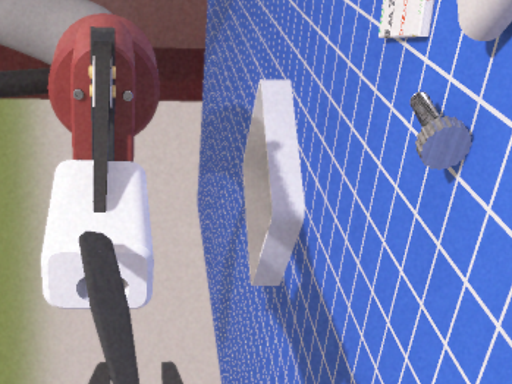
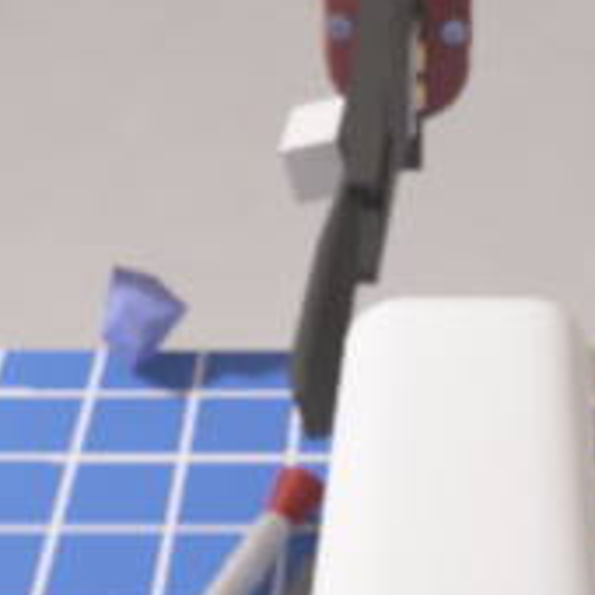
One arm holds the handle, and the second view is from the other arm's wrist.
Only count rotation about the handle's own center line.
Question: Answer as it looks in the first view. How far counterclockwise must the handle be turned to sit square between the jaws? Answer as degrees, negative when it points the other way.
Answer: 15
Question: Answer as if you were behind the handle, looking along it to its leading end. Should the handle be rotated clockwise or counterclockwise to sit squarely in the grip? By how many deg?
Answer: Counterclockwise, 15°
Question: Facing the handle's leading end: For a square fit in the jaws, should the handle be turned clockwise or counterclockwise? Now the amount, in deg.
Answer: Clockwise, 15°
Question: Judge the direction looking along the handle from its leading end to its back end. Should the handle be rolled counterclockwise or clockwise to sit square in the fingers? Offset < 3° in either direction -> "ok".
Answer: Clockwise
